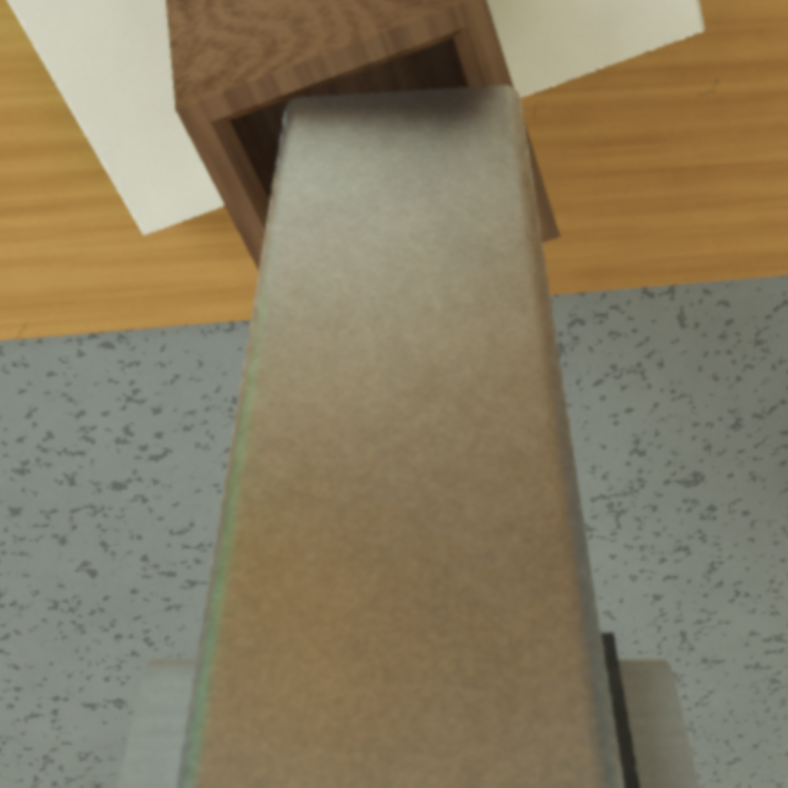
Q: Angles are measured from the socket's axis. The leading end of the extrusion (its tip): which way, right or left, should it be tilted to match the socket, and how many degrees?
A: Left, 8°

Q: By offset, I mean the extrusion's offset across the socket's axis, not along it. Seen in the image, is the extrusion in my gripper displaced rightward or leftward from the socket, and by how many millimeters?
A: Rightward, 3.1 mm

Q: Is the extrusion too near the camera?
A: No

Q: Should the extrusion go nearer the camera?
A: Yes

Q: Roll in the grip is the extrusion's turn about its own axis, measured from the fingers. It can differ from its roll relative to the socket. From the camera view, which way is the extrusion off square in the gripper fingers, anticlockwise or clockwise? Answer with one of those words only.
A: anticlockwise

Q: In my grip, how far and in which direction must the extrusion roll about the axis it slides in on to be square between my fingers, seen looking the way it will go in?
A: 4° clockwise

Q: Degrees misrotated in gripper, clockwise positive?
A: -4°

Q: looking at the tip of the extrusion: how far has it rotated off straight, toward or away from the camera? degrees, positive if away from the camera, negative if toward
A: +8°

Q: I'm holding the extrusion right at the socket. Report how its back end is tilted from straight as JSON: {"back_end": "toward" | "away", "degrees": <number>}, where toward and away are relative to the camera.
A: {"back_end": "toward", "degrees": 8}

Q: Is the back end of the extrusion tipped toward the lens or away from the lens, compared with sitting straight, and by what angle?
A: Toward the lens, 8°

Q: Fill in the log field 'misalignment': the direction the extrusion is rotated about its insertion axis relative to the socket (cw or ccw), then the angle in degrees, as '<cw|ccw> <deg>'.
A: cw 14

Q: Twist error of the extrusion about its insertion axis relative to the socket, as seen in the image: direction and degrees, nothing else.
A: clockwise 14°

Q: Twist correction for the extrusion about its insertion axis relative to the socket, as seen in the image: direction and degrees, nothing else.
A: counterclockwise 14°
